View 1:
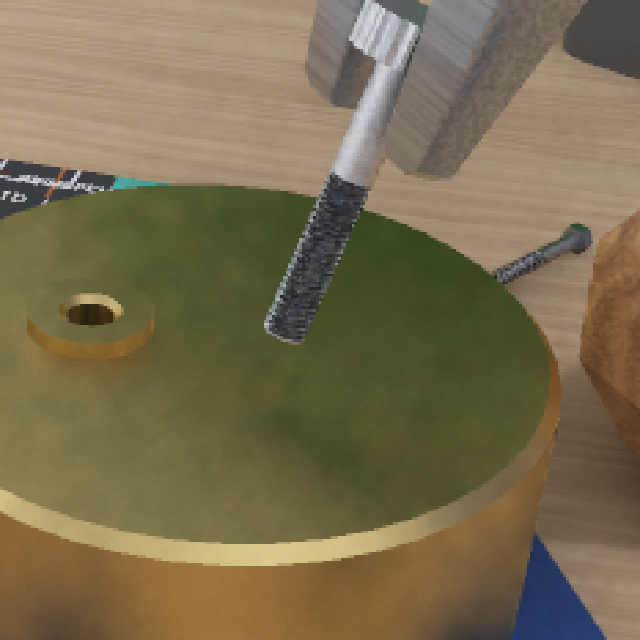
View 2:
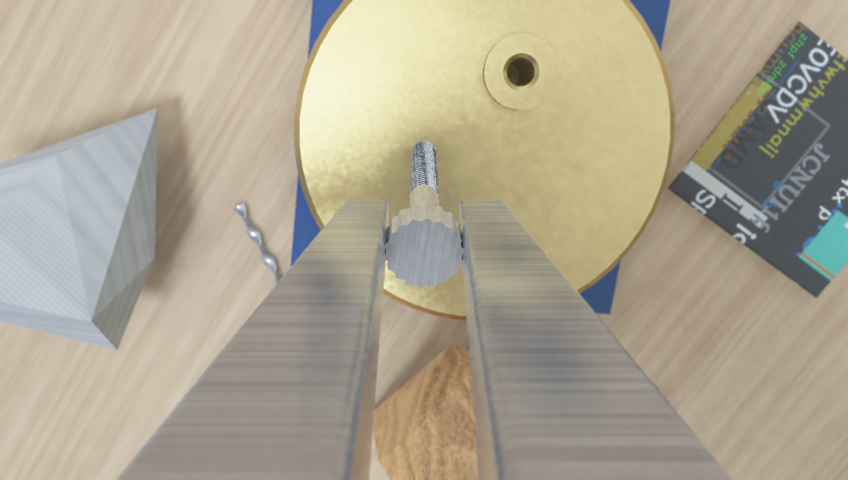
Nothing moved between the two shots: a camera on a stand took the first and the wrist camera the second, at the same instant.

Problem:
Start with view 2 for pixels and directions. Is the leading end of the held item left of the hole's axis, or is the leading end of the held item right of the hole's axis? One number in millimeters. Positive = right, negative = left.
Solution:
-19.6

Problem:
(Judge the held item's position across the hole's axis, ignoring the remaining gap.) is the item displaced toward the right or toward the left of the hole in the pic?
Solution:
toward the left

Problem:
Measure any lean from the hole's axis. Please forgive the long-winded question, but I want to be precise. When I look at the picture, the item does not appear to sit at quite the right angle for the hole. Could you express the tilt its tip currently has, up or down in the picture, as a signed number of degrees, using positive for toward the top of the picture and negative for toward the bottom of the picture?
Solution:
+19.2°

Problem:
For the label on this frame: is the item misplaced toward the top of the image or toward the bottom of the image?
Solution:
Bottom
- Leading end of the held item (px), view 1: (283, 332)
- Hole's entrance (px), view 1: (90, 309)
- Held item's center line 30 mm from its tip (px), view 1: (392, 84)
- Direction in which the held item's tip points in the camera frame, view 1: [-0.35, 0.83, 0.44]
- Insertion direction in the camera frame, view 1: [-0.04, 0.81, 0.58]
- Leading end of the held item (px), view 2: (424, 152)
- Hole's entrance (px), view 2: (521, 72)
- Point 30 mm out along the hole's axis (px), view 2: (549, 63)
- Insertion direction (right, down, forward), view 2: [0.00, -0.21, 0.98]
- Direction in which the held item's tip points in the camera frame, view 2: [0.00, -0.52, 0.85]
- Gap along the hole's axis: 5.6 mm
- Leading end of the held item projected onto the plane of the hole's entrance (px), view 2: (424, 150)
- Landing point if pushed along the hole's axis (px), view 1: (279, 374)
